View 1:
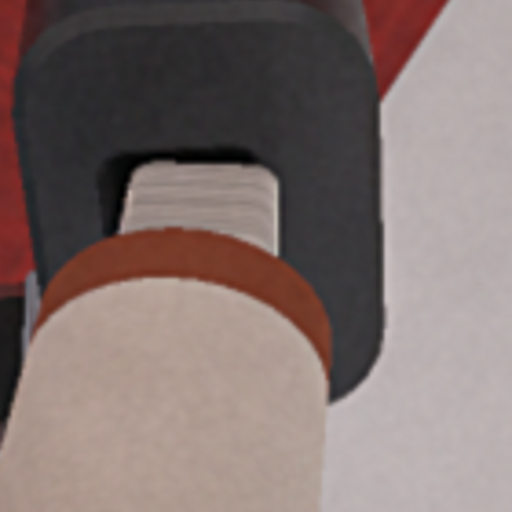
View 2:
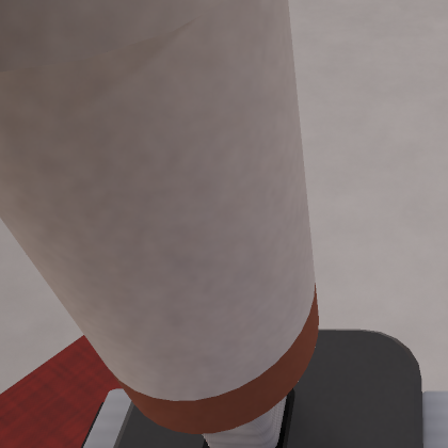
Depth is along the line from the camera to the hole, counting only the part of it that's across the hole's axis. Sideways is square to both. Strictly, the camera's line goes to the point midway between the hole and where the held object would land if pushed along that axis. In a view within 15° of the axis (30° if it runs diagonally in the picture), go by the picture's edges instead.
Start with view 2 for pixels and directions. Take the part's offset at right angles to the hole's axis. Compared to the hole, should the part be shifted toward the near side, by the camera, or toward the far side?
Toward the near side, 1.5 mm.
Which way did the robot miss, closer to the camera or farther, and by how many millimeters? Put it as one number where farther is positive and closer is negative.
+1.5 mm
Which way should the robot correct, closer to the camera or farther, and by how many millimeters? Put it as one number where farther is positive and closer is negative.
-1.5 mm
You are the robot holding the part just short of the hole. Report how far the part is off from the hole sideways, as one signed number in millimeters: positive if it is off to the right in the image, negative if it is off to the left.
+0.8 mm
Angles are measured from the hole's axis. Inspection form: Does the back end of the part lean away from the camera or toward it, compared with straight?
The back end leans 6.6° toward the camera.
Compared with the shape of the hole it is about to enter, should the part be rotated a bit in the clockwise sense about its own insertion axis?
No
